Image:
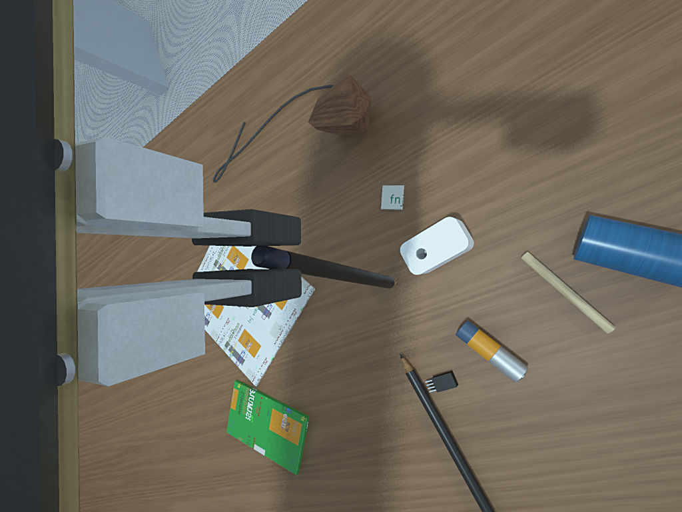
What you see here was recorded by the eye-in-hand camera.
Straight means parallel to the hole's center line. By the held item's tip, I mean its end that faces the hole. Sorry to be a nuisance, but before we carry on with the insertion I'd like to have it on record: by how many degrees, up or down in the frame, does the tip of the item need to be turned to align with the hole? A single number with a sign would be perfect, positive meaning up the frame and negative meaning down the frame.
+8.2°

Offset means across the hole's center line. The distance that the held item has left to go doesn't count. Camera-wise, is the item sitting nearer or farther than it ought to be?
farther

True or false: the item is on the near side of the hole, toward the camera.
False

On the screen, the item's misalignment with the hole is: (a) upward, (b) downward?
(b) downward
